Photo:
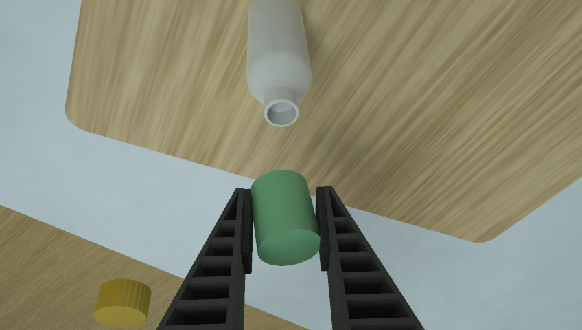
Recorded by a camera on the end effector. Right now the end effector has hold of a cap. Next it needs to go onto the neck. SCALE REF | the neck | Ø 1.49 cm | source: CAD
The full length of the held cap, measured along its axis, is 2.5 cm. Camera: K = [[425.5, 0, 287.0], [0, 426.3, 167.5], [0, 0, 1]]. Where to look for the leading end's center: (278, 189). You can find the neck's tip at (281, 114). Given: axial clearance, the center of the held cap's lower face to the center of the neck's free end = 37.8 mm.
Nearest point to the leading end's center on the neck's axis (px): (286, 181)
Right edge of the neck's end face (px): (299, 113)
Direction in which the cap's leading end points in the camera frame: [-0.16, -0.72, 0.68]
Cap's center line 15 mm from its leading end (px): (285, 222)
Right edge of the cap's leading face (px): (307, 185)
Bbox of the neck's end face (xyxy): [263, 99, 299, 127]
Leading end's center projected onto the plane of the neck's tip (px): (275, 122)

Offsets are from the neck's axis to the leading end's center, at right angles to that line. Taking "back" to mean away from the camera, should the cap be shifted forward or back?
forward
